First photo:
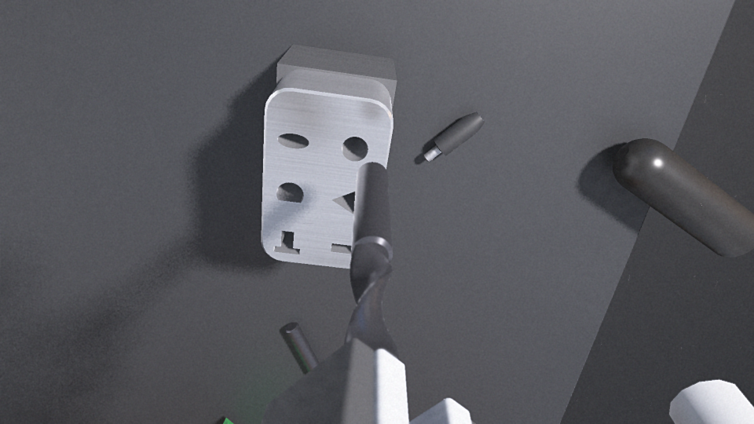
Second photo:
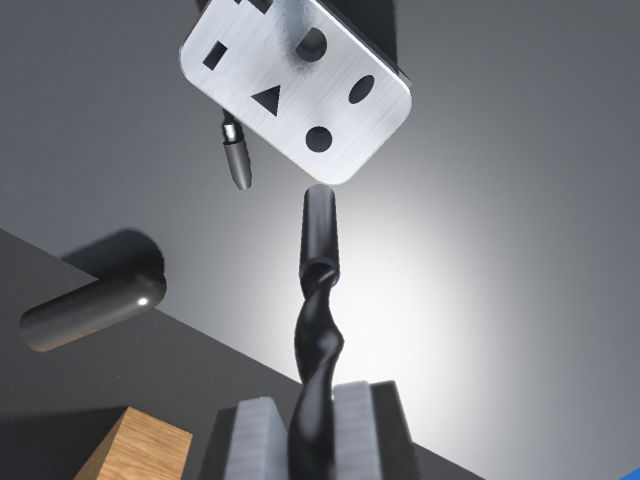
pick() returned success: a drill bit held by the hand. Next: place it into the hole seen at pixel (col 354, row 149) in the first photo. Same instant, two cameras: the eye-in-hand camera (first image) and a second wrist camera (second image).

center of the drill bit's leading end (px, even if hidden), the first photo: [372, 175]
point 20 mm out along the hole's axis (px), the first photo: [353, 168]
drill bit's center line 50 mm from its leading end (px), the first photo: [371, 255]
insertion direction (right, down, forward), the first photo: [0.00, -0.49, 0.87]
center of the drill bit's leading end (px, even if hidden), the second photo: [319, 196]
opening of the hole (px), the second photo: [318, 139]
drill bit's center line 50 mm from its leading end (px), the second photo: [319, 275]
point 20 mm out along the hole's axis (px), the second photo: [318, 155]
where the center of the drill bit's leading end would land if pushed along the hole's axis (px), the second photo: [319, 160]
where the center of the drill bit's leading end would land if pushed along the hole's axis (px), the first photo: [372, 137]
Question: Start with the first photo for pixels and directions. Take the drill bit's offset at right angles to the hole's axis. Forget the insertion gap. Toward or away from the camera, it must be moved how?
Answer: Away from the camera
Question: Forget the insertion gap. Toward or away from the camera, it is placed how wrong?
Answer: Too much toward the camera
